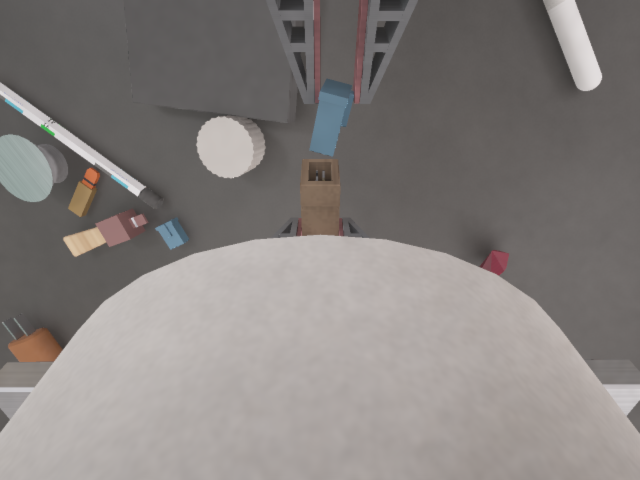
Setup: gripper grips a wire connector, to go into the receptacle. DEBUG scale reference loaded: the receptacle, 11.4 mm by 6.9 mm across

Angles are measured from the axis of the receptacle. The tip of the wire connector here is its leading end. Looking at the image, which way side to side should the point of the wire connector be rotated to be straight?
Right

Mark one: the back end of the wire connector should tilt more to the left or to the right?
left

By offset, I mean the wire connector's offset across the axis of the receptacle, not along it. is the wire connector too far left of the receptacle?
no

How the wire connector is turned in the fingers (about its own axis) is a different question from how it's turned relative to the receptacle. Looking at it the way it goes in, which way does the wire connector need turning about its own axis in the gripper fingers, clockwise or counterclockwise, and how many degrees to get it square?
8° counterclockwise

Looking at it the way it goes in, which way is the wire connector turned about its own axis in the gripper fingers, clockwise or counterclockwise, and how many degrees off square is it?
8° clockwise

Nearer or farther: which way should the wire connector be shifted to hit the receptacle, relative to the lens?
Farther

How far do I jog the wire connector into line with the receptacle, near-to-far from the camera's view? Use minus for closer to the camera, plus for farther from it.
+2 mm

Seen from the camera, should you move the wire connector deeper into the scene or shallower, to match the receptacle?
Deeper

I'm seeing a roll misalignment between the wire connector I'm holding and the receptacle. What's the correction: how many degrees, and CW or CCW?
8° CCW

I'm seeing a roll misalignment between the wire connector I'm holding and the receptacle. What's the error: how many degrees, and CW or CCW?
8° CW
